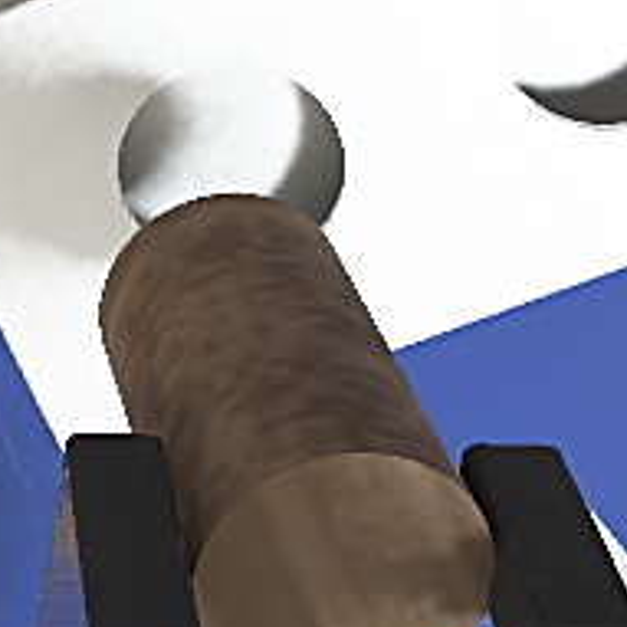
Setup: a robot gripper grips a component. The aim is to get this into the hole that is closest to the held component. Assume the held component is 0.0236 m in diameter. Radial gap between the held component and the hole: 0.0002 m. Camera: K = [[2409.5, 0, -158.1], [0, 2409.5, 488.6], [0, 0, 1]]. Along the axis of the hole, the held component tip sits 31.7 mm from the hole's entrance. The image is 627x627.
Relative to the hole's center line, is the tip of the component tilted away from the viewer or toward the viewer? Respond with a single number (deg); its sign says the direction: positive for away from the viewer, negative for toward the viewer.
-1
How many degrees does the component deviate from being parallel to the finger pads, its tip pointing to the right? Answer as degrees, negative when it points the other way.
-4
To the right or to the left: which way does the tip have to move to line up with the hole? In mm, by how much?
right, 0.3 mm
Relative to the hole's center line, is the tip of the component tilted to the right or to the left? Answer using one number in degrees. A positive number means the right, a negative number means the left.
-12
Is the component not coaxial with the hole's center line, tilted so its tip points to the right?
no
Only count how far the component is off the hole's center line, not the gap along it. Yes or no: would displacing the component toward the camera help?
Yes
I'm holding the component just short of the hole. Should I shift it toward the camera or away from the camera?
I should shift it toward the camera.
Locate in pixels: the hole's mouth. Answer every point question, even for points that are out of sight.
(230, 171)
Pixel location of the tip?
(222, 307)
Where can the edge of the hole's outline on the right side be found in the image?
(345, 173)
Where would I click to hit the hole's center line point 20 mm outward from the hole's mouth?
(227, 247)
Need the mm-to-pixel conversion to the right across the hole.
9.6
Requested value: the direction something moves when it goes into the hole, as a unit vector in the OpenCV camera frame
[0.15, -0.49, 0.86]
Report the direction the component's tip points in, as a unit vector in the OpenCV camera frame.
[-0.05, -0.50, 0.87]
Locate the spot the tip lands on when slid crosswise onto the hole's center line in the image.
(226, 297)
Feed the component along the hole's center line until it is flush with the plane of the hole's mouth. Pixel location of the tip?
(227, 181)
